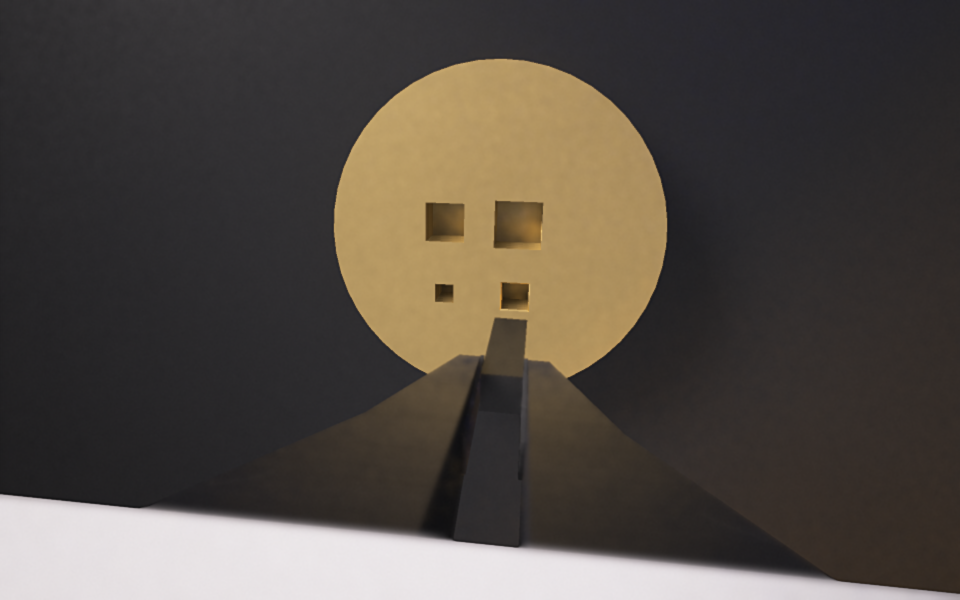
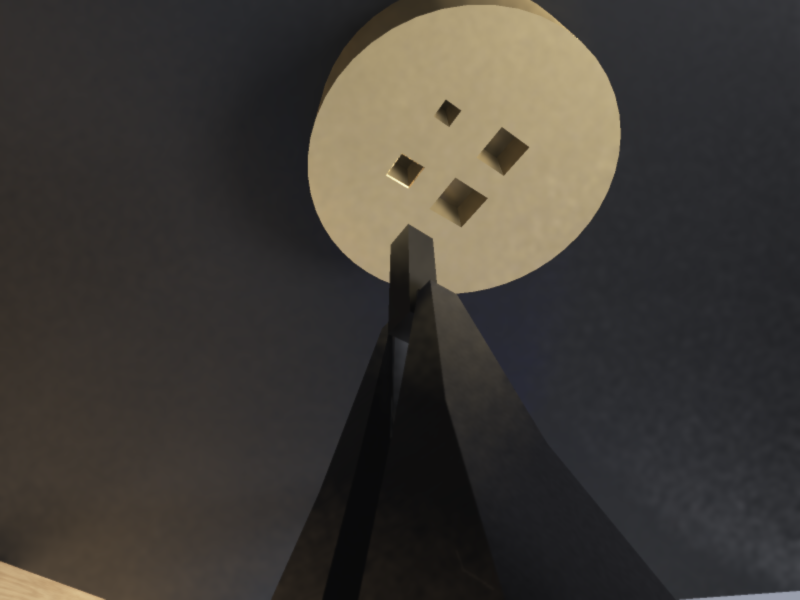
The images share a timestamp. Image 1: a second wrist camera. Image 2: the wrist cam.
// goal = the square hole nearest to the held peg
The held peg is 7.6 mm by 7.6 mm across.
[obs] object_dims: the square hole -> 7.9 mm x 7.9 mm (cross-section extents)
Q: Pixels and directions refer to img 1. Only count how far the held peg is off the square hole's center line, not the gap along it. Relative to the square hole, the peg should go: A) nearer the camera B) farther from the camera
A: B
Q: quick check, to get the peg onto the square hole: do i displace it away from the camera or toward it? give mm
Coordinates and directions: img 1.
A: away from the camera, 0.7 mm
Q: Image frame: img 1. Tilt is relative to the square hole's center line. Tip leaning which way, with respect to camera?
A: Toward the camera.
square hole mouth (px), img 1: [514, 296]
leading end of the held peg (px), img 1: [509, 333]
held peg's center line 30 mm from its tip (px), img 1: [500, 393]
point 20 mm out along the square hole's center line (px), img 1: [511, 317]
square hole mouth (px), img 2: [405, 171]
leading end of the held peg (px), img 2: [411, 241]
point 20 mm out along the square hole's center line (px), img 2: [407, 207]
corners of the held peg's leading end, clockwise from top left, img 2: [408, 223], [432, 238], [414, 258], [390, 244]
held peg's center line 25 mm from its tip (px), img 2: [413, 311]
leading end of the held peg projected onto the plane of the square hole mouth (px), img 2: [406, 172]
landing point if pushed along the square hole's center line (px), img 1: [515, 294]
